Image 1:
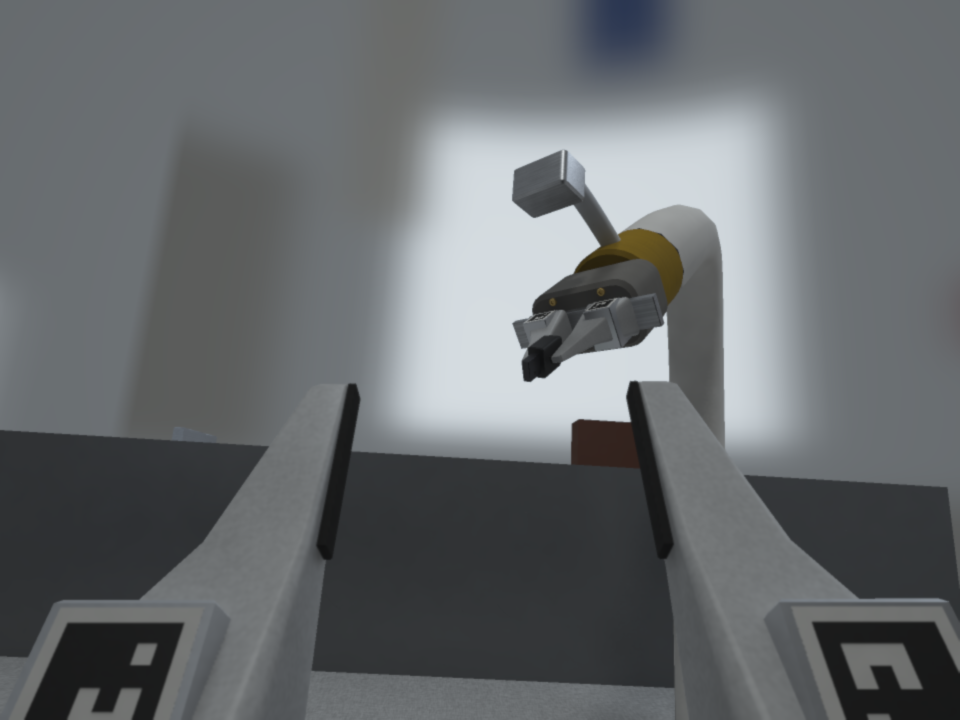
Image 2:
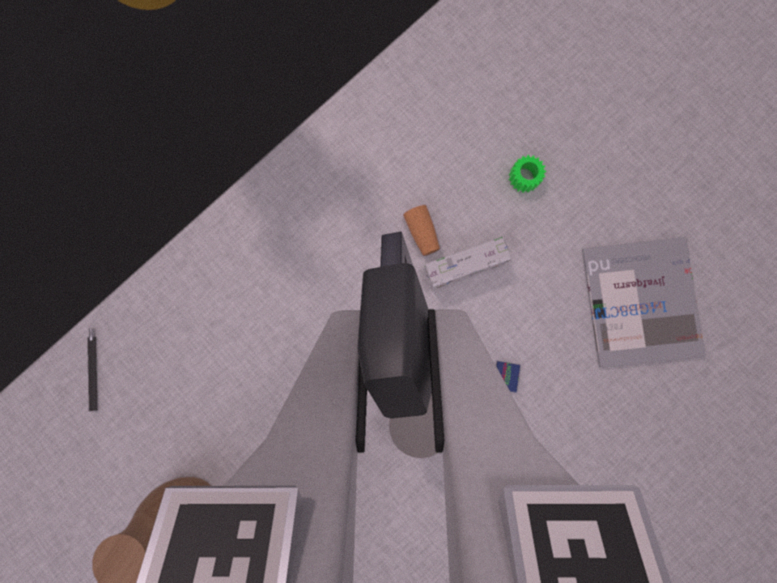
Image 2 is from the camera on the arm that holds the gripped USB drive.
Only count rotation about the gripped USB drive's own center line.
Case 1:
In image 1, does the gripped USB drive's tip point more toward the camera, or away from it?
Toward
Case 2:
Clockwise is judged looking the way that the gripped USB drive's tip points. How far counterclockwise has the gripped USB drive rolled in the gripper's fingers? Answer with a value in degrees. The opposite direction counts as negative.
13.8
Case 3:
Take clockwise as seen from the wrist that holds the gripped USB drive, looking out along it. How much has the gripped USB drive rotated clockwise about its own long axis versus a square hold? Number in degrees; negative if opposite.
-13.8
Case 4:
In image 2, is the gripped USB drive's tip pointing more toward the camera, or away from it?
Away
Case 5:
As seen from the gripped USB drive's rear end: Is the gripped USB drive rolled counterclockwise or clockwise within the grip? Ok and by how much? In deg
13.8° counterclockwise
